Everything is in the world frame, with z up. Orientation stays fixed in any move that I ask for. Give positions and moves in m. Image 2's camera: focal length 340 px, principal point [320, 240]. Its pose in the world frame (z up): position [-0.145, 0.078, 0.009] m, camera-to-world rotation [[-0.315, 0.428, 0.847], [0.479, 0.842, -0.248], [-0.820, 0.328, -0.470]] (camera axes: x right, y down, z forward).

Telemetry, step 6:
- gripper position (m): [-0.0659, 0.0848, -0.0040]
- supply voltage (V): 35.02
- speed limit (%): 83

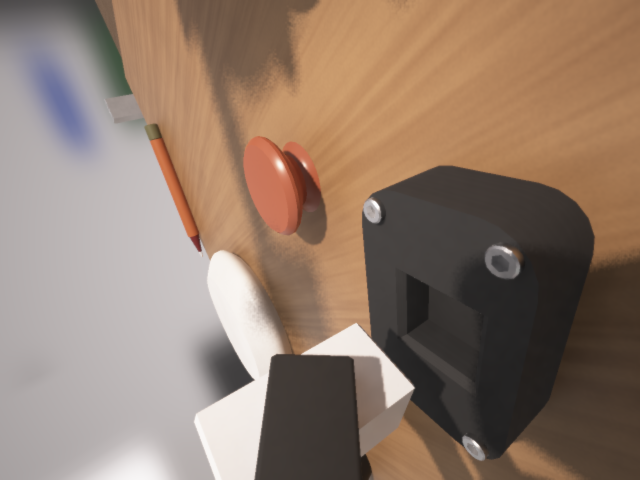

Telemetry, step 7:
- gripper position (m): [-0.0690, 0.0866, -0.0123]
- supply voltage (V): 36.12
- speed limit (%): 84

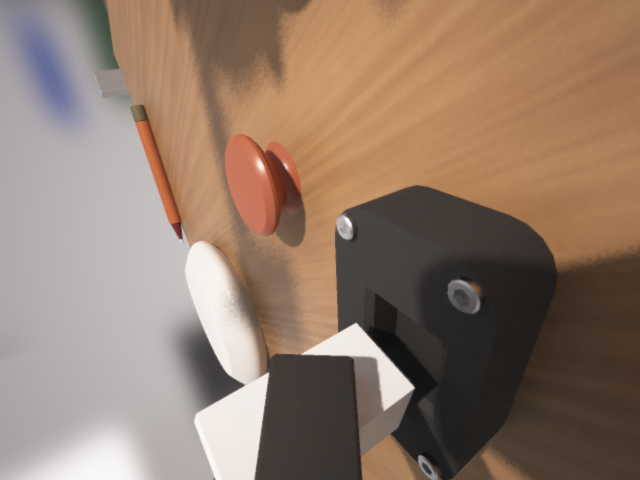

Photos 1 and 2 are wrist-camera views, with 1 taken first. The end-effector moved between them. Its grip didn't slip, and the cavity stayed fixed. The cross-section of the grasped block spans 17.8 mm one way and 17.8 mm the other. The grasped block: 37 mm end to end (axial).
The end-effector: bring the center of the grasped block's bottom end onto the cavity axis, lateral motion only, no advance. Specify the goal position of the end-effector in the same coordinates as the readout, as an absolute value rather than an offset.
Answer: [-0.0754, 0.0838, -0.0123]

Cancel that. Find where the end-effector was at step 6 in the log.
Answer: [-0.0659, 0.0848, -0.0040]

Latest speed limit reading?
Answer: 84%
